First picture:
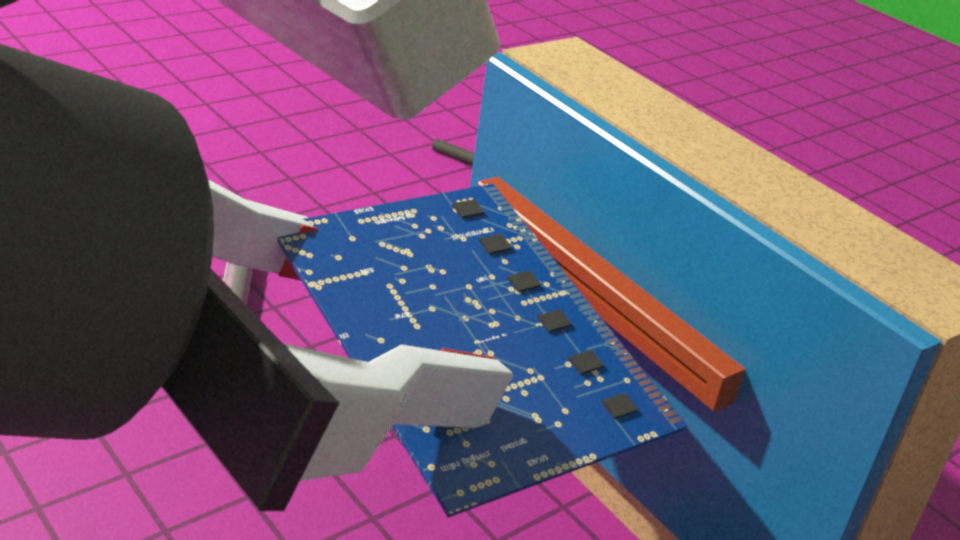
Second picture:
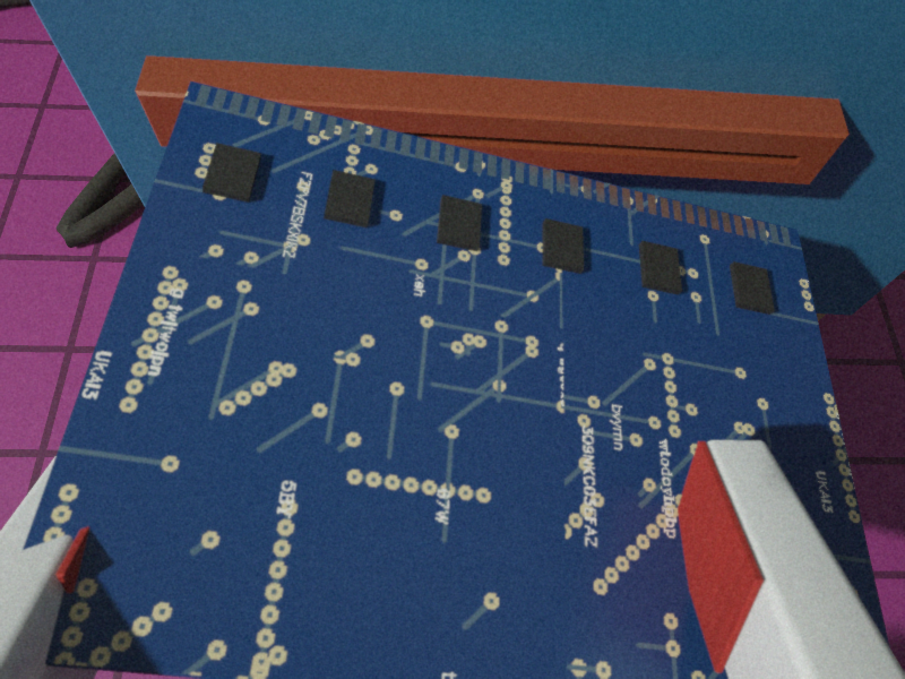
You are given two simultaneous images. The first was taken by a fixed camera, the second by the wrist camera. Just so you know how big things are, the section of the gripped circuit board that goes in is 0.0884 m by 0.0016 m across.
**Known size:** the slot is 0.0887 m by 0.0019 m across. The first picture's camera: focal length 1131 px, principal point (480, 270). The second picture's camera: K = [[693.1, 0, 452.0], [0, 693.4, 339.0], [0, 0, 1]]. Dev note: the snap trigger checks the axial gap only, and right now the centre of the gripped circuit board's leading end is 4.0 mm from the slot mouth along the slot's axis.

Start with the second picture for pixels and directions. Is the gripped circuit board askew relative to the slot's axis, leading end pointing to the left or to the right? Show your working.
Leading end at (519, 164)
50 mm back along its center line: (510, 522)
If it were straight, that would be at (525, 527)
The difference has a component of 14.5 px to the left
At about 9.47 px/mm, that's 14.5 / 9.47 = 1.5 mm
Its back end leans asin(1.5 / 50) = 2° that way, so its leading end points to the right
Answer: right
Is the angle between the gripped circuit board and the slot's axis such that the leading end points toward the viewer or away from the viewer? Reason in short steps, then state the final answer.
Leading end at (519, 164)
50 mm back along its center line: (510, 522)
If it were straight, that would be at (525, 527)
The difference has a component of 4.2 px toward the viewer
At about 2.01 px/mm, that's 4.2 / 2.01 = 2.1 mm
Its back end leans asin(2.1 / 50) = 2° that way, so its leading end points away from the viewer
Answer: away
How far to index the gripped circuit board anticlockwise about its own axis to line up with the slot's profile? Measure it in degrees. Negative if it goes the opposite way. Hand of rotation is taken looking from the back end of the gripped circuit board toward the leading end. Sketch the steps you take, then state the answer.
Across its leading end, its midline runs from (208, 89) to (781, 228)
Matched to the slot, that would run from (218, 138) to (817, 190)
So it's rolled about 12° clockwise
Answer: 12
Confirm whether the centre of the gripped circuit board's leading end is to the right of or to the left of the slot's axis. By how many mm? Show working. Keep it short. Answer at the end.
Leading end at (519, 164), slot at (493, 142)
Gap along the axis ≈ 4.0 mm
Pushed straight in, it lands at (519, 142)
Its miss has a component of 25.5 px to the right
Scale that way ≈ 7.04 px/mm
Offset = 25.5 / 7.04 = 3.6 mm
Answer: right, 3.6 mm
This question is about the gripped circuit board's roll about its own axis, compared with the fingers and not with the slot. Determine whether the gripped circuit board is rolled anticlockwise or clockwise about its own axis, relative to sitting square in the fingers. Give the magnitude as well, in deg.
clockwise, 14 degrees
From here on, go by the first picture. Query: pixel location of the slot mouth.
(584, 286)
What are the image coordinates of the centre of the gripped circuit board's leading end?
(581, 296)
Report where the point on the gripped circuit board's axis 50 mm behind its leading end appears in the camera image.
(414, 341)
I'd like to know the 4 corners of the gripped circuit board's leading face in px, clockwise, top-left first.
(497, 188), (682, 418), (680, 422), (495, 192)
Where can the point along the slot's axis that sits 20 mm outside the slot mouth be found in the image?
(523, 306)
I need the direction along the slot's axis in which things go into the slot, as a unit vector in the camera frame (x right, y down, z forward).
[0.80, -0.24, 0.54]
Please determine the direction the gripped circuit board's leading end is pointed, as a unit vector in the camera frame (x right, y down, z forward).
[0.82, -0.19, 0.54]
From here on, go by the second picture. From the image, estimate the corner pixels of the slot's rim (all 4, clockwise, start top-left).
(190, 119), (790, 155), (783, 164), (194, 129)
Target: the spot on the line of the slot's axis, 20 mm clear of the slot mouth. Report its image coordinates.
(492, 260)
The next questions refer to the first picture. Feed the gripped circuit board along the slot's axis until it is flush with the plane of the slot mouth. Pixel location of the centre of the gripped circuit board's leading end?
(593, 292)
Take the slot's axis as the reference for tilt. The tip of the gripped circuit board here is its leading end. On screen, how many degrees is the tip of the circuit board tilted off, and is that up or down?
3°, down
